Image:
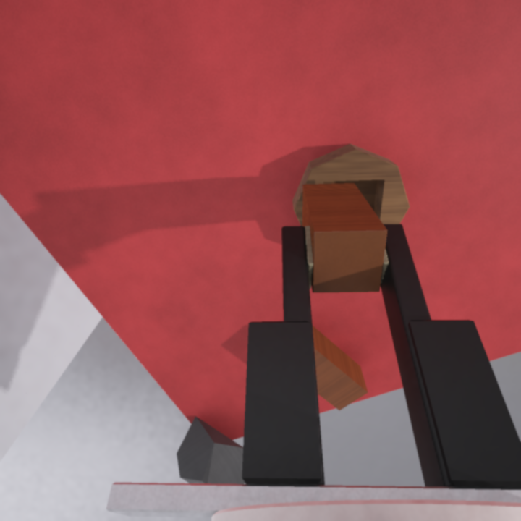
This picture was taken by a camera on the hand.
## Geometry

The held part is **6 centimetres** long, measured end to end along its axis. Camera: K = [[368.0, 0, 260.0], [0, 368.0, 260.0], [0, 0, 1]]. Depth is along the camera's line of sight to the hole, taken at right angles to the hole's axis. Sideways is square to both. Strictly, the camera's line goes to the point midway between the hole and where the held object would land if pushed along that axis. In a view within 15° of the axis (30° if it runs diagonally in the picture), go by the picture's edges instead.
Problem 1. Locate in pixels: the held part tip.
[327, 207]

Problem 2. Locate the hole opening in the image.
[351, 209]

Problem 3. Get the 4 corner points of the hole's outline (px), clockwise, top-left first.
[323, 181], [384, 179], [378, 235], [321, 236]

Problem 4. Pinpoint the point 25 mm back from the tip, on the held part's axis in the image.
[334, 226]

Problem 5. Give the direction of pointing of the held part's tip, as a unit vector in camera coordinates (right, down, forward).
[0.04, -0.46, 0.89]

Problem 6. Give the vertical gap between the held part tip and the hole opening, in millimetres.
10.8

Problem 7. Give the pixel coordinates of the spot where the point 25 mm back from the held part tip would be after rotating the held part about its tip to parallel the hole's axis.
[334, 226]

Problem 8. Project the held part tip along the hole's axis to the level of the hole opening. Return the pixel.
[324, 201]

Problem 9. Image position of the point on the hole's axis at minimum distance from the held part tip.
[355, 216]

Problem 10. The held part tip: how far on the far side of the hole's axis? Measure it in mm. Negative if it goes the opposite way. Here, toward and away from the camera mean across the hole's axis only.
-10.7

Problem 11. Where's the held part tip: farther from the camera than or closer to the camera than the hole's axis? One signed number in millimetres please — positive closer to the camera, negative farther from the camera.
10.7

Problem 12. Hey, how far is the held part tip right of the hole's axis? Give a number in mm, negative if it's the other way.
-10.7

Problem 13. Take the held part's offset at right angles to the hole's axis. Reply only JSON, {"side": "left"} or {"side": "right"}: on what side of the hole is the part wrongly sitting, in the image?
{"side": "left"}
